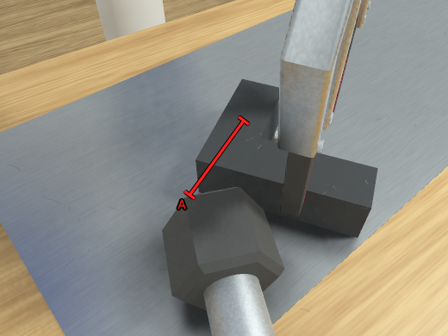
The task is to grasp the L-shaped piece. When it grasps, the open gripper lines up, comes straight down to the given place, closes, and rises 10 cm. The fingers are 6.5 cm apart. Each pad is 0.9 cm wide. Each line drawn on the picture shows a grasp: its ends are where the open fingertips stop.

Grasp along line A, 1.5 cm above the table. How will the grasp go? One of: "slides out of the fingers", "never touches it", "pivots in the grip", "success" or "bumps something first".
bumps something first
